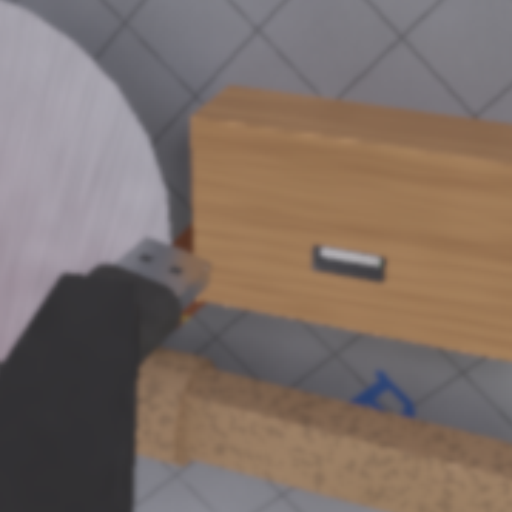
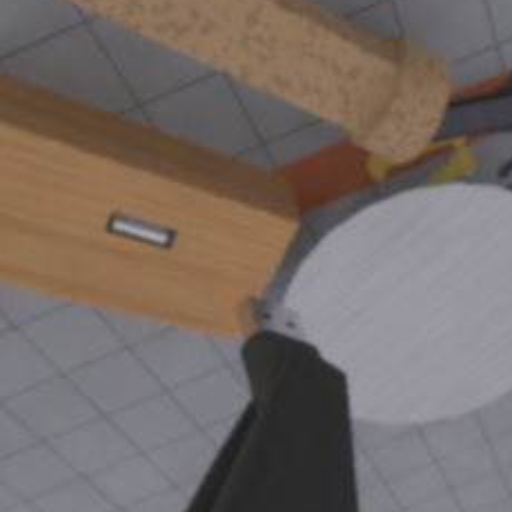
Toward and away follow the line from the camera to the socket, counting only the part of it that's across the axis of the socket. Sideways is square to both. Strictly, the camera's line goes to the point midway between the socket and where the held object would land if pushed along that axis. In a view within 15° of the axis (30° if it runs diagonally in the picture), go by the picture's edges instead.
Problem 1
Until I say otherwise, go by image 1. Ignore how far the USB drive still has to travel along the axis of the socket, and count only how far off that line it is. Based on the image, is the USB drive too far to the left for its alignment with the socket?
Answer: Yes

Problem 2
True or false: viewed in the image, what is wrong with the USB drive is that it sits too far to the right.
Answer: False

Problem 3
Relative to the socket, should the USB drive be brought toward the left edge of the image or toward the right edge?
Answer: It should be brought toward the right edge.

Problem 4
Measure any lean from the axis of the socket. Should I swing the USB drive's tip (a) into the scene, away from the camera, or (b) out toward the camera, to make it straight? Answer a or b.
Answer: a

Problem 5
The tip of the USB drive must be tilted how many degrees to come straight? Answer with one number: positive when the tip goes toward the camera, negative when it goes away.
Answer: -4°

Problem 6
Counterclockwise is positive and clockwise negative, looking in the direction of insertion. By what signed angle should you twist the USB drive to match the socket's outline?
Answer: +9°

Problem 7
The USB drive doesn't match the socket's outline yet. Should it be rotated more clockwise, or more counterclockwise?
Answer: It should be rotated more counterclockwise.

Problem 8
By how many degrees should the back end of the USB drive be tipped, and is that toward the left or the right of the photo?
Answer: 4°, toward the right.

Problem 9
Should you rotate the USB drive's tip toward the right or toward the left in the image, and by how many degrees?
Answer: Toward the left, 4°

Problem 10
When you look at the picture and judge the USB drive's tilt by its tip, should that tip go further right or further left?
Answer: The tip should go further left.
